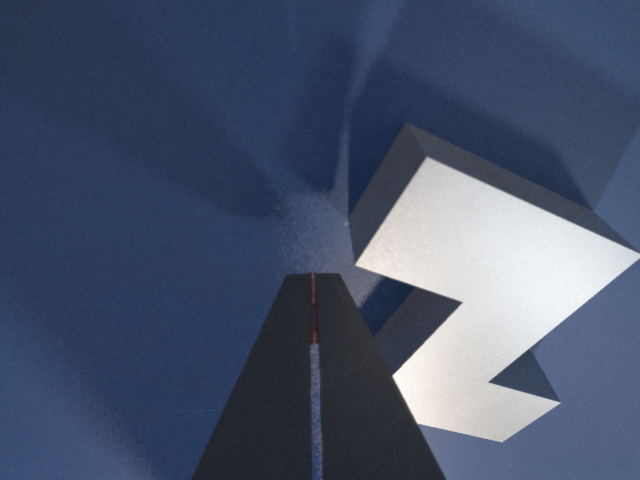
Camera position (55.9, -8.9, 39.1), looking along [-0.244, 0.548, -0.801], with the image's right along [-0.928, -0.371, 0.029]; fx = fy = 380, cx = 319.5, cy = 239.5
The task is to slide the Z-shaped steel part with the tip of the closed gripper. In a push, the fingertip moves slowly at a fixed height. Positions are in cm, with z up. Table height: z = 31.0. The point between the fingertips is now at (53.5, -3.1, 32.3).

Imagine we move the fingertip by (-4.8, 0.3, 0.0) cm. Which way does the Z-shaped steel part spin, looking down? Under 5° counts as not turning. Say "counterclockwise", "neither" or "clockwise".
neither
